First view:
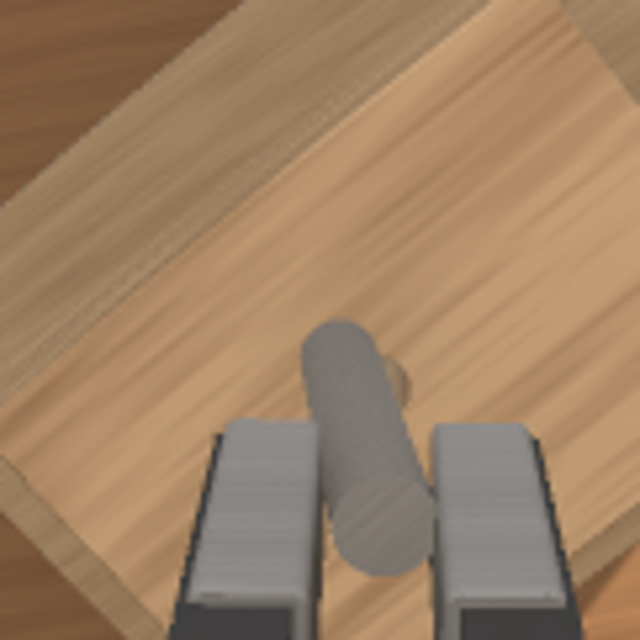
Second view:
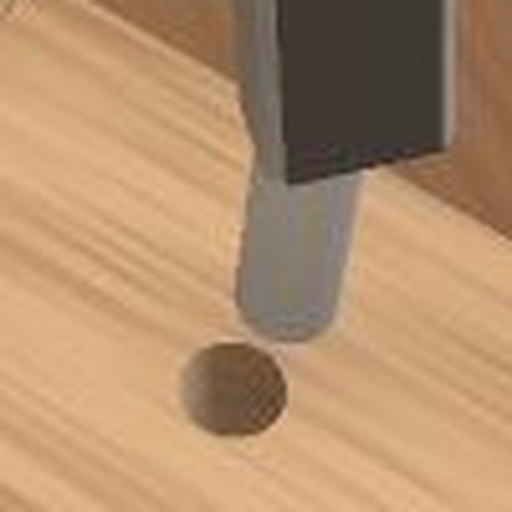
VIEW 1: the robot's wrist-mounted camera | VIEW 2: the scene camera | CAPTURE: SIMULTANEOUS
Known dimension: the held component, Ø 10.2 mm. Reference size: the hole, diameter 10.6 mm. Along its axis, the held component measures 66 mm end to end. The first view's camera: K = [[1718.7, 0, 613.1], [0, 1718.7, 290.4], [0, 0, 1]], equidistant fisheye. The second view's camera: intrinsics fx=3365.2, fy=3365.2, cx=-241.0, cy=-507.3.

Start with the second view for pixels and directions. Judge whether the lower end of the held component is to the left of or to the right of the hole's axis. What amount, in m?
right, 0.005 m
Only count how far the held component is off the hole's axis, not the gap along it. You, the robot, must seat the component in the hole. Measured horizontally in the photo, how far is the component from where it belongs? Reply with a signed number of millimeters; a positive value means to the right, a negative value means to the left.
+5 mm
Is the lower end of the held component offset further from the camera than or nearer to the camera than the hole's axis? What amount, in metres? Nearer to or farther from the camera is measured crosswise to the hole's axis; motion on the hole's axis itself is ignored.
further, 0.006 m
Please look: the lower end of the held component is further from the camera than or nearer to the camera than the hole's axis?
further
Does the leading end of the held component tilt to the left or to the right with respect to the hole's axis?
left
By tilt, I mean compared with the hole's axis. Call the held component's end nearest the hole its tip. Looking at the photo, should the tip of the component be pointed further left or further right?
It should be pointed further right.
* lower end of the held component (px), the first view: [339, 358]
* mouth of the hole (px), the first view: [371, 389]
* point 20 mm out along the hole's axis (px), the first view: [375, 440]
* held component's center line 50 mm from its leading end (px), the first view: [371, 475]
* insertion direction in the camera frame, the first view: [-0.16, -0.26, 0.95]
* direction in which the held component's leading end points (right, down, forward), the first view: [-0.22, -0.20, 0.95]
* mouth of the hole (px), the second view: [232, 389]
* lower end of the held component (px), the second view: [286, 297]
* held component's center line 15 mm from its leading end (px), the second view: [299, 216]
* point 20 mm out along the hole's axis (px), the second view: [231, 277]
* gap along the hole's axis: 0.007 m
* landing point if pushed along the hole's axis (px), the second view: [285, 336]
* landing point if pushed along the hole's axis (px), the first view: [339, 342]
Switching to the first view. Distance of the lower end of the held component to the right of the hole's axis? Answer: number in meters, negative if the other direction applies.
-0.004
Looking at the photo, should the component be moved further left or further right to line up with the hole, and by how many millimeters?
Further right, 4 mm
